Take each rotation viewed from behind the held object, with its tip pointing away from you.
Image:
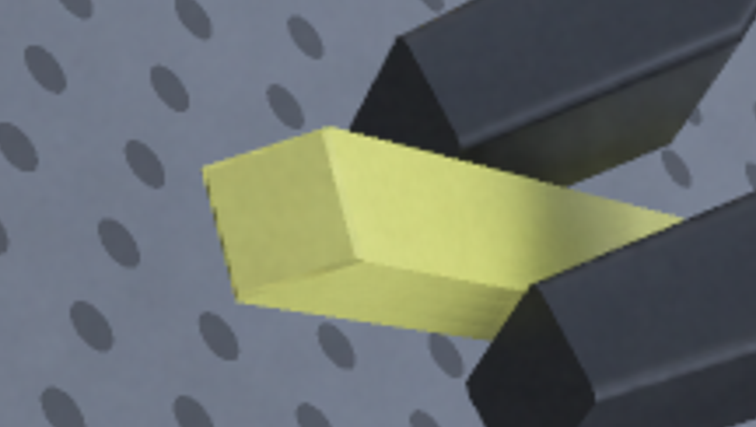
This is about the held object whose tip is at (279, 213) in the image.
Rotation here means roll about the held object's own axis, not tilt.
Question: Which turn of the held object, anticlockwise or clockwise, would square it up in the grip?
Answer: clockwise
